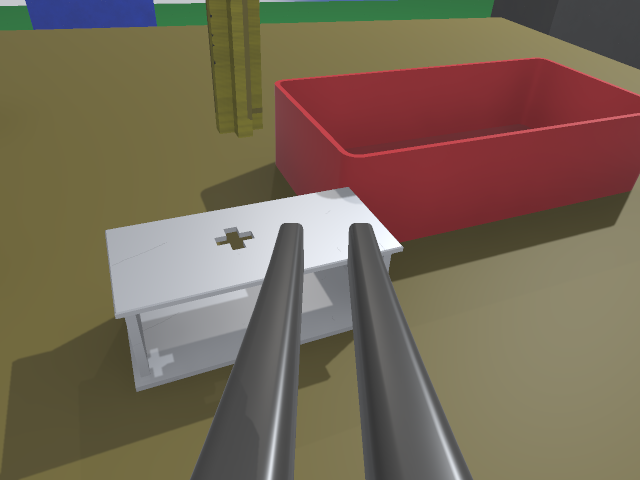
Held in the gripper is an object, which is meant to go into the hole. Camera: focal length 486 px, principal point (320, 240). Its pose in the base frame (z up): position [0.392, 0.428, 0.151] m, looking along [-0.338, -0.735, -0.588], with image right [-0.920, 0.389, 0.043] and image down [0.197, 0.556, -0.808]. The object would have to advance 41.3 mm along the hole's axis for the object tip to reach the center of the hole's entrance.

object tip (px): (239, 128)
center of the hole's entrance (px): (234, 238)
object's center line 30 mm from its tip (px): (233, 14)
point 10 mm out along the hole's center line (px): (232, 213)
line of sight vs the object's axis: 67 degrees
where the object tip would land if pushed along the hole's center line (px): (246, 245)
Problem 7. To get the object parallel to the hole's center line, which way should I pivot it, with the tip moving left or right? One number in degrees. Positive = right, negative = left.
0
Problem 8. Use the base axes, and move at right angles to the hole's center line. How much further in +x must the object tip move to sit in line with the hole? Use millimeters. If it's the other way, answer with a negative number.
+2.7
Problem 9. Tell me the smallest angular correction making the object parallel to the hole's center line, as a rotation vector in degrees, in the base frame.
[0, 0, 0]
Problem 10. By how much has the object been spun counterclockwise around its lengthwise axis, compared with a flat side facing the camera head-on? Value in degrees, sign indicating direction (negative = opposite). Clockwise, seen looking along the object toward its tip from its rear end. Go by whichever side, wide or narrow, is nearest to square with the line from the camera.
+14
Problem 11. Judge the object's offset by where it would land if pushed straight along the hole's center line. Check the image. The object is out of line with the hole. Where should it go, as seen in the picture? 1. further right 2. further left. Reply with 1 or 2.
2
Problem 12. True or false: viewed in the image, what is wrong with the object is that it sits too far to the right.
True
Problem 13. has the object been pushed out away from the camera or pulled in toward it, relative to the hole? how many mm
pulled in toward the camera, 4.4 mm
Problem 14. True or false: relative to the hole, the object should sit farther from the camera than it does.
True
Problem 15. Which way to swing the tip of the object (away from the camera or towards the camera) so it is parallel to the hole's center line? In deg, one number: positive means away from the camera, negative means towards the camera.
0
